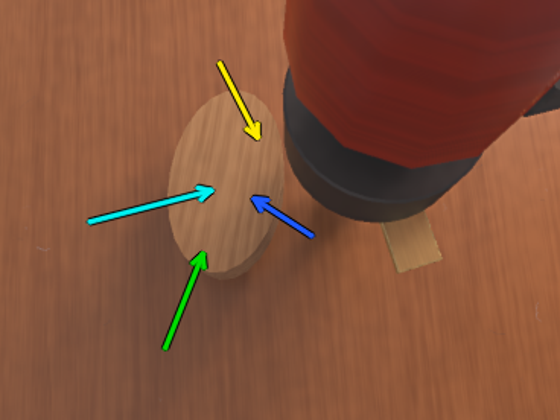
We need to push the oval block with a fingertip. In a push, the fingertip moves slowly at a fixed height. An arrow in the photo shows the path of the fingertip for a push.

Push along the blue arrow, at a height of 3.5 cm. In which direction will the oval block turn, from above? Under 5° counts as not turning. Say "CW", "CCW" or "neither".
neither
